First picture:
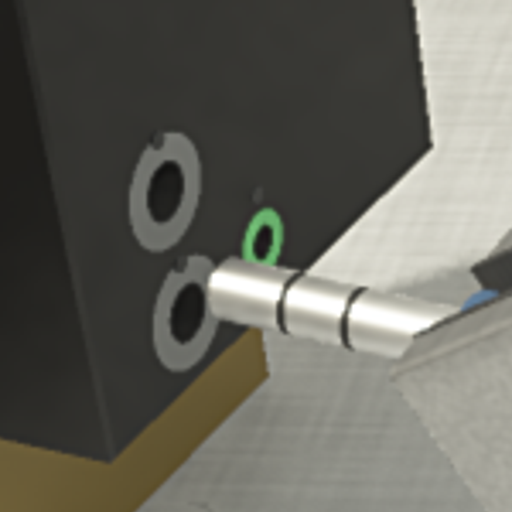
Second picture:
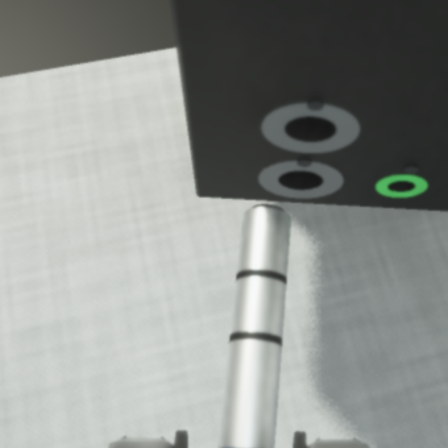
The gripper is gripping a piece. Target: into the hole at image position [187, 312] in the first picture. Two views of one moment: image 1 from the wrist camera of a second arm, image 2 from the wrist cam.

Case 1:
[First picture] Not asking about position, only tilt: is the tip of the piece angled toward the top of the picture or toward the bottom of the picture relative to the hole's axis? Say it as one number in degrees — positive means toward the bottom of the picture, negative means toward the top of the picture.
-2
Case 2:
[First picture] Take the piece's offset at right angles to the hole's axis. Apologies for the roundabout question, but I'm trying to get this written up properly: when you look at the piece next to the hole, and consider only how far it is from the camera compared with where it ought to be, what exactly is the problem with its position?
It's too close to the camera
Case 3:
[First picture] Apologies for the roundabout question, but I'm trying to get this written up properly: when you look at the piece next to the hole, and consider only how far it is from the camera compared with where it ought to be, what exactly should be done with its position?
Move it farther from the camera
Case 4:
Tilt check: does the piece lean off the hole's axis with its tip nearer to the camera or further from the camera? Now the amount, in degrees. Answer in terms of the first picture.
1° further
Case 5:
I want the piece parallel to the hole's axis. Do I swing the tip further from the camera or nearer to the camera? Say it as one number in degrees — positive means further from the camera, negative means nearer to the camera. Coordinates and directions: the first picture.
-1
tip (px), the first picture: [219, 286]
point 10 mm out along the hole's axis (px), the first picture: [268, 328]
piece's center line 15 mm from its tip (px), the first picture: [344, 314]
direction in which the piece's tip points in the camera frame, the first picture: [-0.91, -0.16, 0.37]
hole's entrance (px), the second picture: [300, 180]
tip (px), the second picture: [267, 210]
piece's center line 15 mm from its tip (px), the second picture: [257, 324]
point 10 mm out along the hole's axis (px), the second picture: [299, 244]
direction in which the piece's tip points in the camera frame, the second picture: [0.07, -0.90, 0.44]
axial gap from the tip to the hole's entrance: 8.5 mm
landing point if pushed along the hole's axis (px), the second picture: [270, 153]
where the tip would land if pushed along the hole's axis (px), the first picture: [150, 273]
